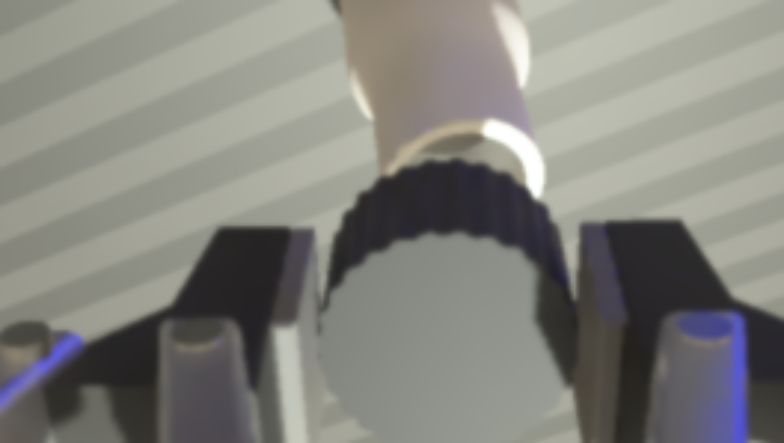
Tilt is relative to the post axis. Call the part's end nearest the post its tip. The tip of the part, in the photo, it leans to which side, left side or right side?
right
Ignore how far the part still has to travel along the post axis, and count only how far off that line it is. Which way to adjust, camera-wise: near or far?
Far.
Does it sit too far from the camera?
No.
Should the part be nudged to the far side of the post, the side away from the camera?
Yes
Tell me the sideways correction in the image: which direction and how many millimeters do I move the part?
Right, 3.7 mm
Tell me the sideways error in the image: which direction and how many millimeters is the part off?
Left, 3.7 mm
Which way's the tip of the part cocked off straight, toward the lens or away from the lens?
Away
